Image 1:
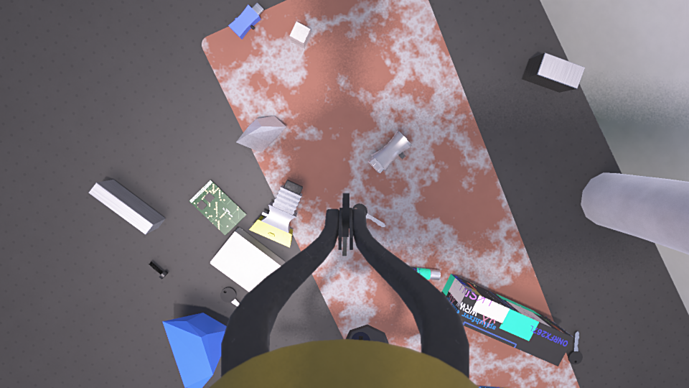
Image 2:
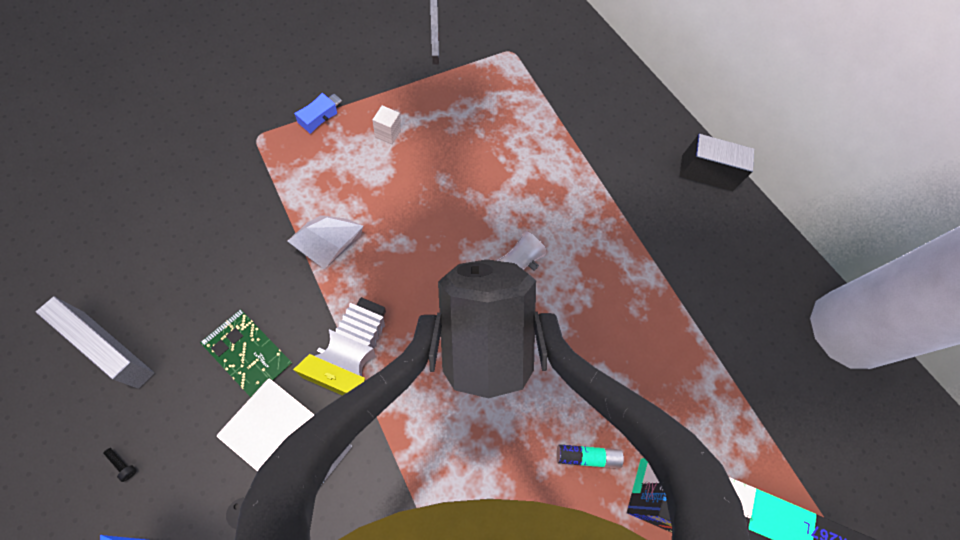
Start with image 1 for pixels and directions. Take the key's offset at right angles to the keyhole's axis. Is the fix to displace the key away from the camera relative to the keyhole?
No
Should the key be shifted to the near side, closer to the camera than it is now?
Yes
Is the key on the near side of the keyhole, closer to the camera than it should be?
No
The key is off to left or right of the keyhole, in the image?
Left
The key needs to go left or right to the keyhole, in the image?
Right
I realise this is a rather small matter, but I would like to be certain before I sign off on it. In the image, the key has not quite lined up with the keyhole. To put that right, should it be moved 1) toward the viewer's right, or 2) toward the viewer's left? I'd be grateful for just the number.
1
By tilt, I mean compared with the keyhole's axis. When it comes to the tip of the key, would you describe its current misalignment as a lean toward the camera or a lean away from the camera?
Away
